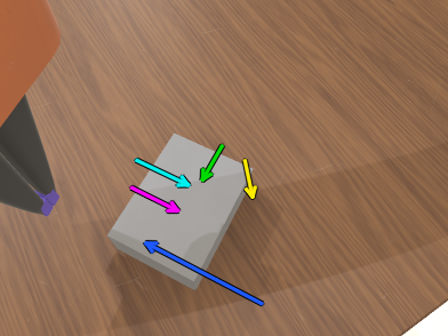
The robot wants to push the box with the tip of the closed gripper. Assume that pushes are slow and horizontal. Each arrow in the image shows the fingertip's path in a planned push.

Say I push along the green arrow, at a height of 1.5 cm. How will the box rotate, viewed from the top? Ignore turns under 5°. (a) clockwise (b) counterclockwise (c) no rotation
c
